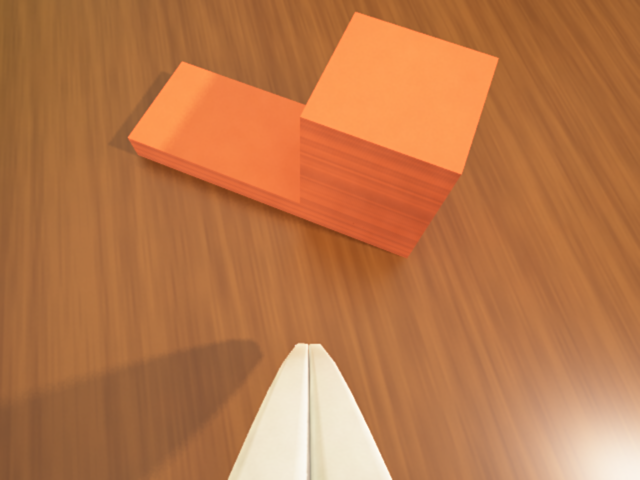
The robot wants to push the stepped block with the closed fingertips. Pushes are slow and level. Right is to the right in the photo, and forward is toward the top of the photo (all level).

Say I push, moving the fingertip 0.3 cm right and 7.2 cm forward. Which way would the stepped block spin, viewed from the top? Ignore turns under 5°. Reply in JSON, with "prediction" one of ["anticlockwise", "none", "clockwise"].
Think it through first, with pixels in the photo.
The push goes from (308, 350) to (318, 163).
In the photo, it goes mostly up.
The center of mass is at (344, 146). Projected to the push's height, it's at (343, 153).
The push's line passes left of the center of mass.
Pushing up, left of the center of mass, turns it clockwise.
Answer: {"prediction": "clockwise"}

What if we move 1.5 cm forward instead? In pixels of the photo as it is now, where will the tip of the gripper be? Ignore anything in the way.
(308, 305)

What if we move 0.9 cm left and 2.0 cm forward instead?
(284, 291)
